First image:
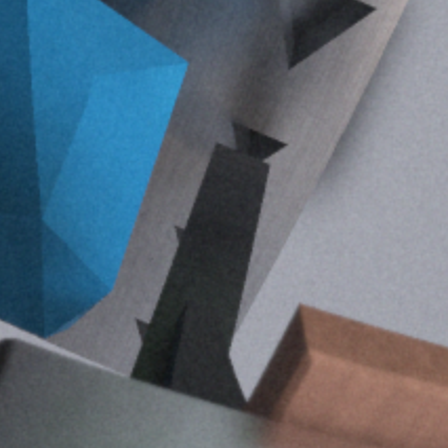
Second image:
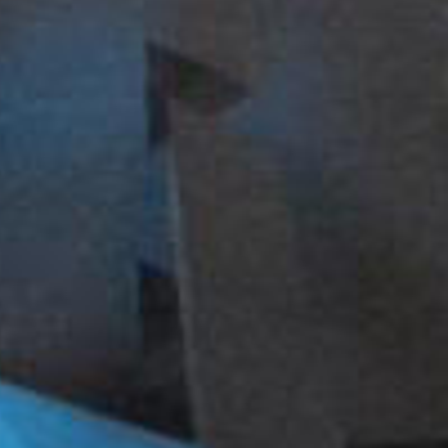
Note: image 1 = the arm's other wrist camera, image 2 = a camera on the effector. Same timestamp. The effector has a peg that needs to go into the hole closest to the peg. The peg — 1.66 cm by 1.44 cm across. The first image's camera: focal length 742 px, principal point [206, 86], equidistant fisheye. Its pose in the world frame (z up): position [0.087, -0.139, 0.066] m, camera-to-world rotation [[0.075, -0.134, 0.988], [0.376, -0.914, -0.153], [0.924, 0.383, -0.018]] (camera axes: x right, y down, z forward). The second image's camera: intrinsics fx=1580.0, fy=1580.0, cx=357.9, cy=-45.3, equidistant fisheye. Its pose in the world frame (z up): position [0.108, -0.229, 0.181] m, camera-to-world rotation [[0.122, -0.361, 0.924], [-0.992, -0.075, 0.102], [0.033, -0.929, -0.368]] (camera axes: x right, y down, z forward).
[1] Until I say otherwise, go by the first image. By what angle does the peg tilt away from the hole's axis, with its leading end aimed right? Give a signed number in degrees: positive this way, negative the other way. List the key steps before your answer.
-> Leading end at [237, 165]
50 mm back along its center line: [207, 269]
If it were straight, that would be at [207, 269]
The difference has a component of 0.0 px right
At about 4.39 px/mm, that's 0.0 / 4.39 = 0.0 mm
Its rear end leans asin(0.0 / 50) = 0° that way
Answer: 0

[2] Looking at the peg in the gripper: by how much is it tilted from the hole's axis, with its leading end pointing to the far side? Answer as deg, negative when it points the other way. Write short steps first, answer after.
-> If it were straight, the peg would be seen about 30° from end-on
It's seen about 30° from end-on
Its rear end leans 30 - 30 = 0°
Answer: 0
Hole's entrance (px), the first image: [253, 147]
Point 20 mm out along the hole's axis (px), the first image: [245, 180]
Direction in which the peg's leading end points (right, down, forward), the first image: [0.18, -0.38, 0.91]
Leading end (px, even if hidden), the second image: [203, 144]
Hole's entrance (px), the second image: [183, 93]
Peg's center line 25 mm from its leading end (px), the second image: [217, 242]
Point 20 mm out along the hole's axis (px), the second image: [192, 163]
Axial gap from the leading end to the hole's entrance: 10.0 mm
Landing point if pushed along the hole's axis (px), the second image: [198, 111]
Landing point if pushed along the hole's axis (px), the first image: [242, 149]
